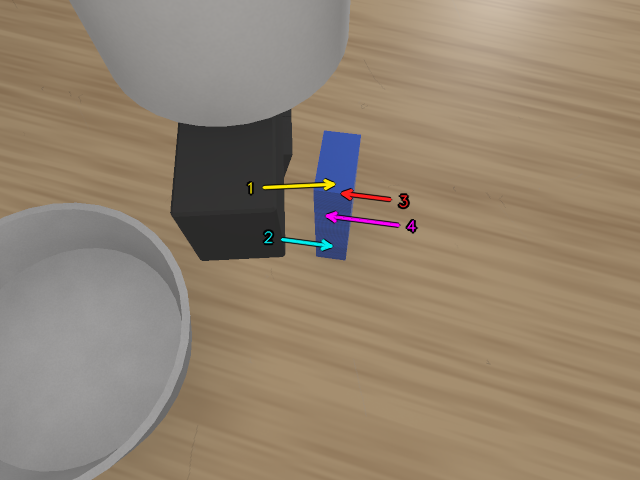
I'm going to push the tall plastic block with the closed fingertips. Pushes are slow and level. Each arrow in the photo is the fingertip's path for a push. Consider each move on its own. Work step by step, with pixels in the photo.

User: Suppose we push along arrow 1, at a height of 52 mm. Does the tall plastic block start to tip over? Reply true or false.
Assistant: Center of mass: (336, 202)
Path: (264, 187) to (333, 184)
The push is 52 mm up, and the edge of the base is 8 mm past the center of mass.
Tipping takes table friction over about 0.2, and most tables have more.
Answer: true

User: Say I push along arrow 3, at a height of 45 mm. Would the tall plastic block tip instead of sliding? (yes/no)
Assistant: Center of mass: (336, 202)
Path: (389, 199) to (342, 193)
The push is 45 mm up, and the edge of the base is 8 mm past the center of mass.
Tipping takes table friction over about 0.2, and most tables have more.
Answer: yes
